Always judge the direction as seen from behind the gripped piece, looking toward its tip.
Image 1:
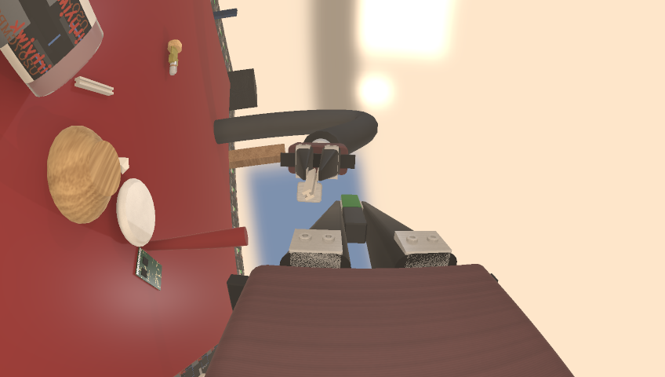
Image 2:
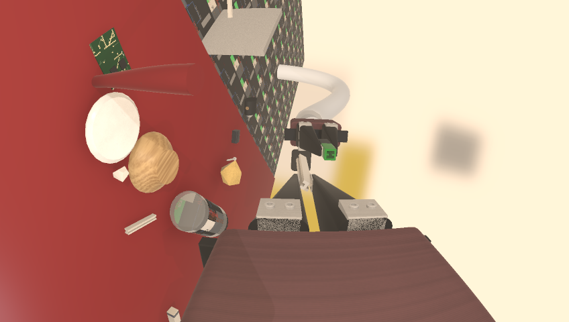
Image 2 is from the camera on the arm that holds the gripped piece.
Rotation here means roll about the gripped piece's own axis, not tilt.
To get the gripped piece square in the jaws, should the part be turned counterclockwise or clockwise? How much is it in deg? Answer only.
Counterclockwise, 28°
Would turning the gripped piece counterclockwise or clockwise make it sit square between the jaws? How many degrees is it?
Counterclockwise, 28°
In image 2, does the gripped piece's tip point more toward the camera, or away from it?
Away
